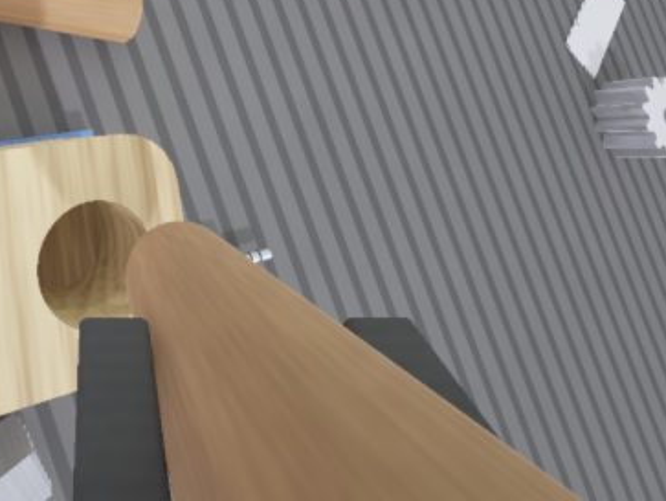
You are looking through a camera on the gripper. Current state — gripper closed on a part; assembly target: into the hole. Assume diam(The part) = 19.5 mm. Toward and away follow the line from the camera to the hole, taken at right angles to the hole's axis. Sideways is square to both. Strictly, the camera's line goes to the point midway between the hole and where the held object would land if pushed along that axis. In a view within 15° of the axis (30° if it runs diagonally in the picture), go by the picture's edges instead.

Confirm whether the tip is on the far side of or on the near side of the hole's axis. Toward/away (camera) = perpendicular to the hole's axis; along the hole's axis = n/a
far side
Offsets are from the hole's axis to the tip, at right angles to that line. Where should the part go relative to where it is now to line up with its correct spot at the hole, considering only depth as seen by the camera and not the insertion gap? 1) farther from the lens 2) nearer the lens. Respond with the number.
2
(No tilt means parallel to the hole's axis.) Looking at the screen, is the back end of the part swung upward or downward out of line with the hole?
downward
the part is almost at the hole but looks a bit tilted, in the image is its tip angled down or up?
its tip is angled up.
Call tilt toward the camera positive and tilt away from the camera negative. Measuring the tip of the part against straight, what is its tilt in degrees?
-17°
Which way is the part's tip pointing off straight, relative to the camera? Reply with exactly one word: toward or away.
away
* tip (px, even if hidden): (179, 276)
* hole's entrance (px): (97, 264)
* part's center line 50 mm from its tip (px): (289, 442)
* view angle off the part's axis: 16°
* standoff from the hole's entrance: 10 mm
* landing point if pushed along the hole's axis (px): (154, 264)
